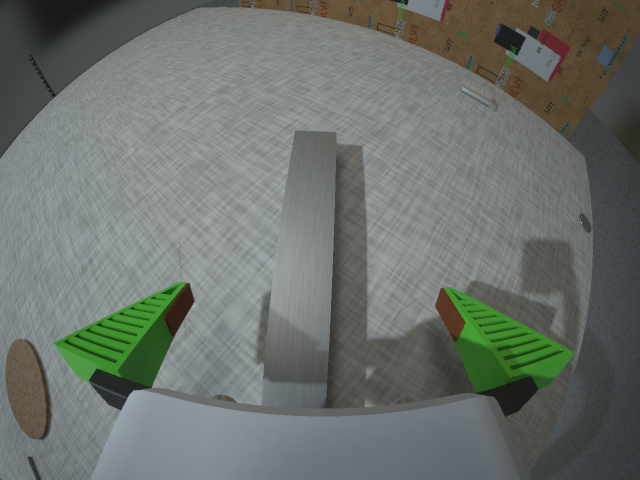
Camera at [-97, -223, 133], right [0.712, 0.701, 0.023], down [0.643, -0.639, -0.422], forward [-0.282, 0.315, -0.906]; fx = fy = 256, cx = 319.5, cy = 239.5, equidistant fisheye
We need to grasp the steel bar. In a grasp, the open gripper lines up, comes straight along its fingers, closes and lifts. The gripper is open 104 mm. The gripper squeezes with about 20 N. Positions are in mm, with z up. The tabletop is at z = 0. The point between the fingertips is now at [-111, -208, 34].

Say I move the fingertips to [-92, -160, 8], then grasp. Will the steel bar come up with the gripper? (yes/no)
no
